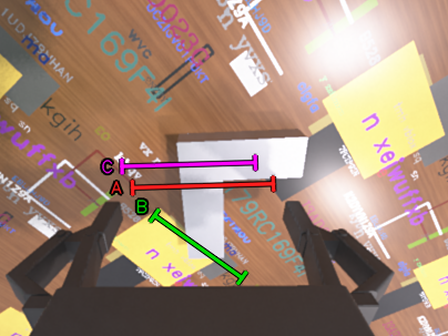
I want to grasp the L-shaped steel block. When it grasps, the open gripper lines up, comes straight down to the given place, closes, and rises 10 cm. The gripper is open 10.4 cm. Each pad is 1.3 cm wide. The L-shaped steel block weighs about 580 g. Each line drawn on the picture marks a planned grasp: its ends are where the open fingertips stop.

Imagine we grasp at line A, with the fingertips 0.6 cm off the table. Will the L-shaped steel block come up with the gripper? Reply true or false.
true
